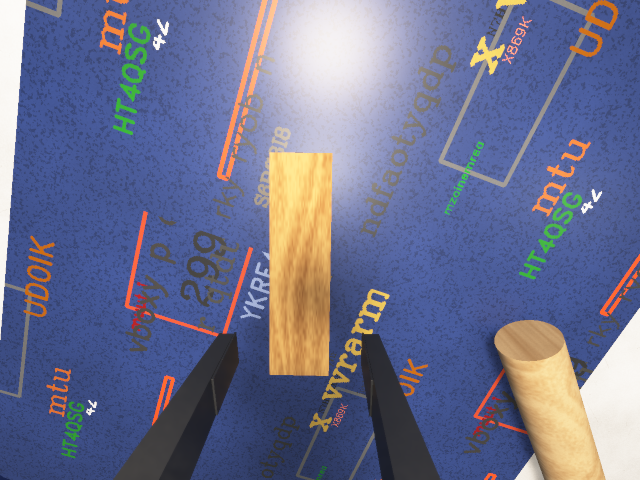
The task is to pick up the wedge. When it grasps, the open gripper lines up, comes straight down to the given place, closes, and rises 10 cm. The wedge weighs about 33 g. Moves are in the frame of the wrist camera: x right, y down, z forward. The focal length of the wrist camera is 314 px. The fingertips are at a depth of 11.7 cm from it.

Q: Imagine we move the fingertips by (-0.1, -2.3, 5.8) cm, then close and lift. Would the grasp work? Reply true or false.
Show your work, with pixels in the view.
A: Open fingertips: (263, 271) and (346, 271)
Their height above the table: 0.6 cm
Way in: clear.
The fingers overlap it by 1.1 cm from their tips.
Width at the pads: 3.1 cm
Once gripped, the pads press on it head-on.
Weight: about 33 g
Center of mass: (300, 289), 1.0 cm horizontally from the middle of where it's gripped
The pads can hold that.
Answer: true
